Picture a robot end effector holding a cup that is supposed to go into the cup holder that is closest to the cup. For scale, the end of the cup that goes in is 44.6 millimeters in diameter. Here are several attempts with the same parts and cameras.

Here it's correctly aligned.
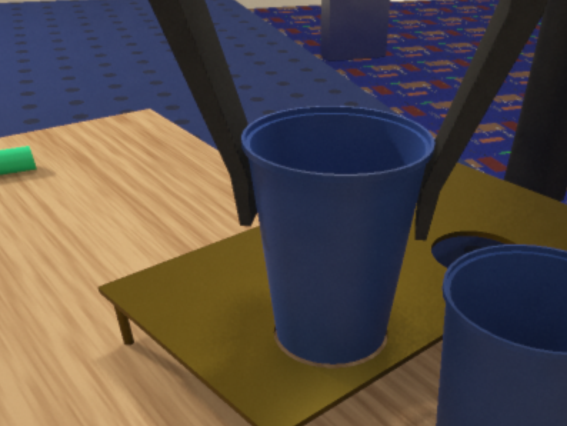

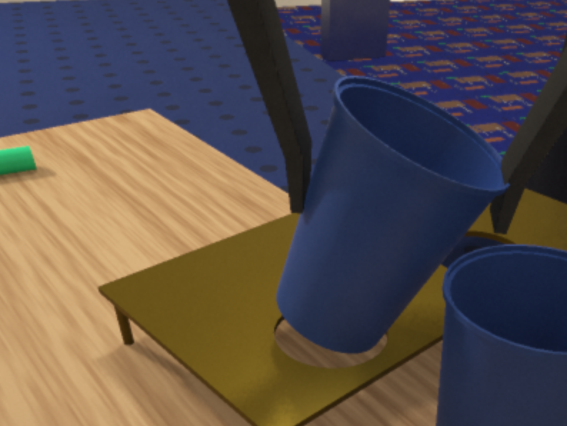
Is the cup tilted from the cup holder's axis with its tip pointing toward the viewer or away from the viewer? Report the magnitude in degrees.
Away, 2°

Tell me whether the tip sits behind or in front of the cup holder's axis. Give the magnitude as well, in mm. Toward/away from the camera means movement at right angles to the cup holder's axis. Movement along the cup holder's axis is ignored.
In front, 2.5 mm
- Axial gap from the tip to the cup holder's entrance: 10.8 mm
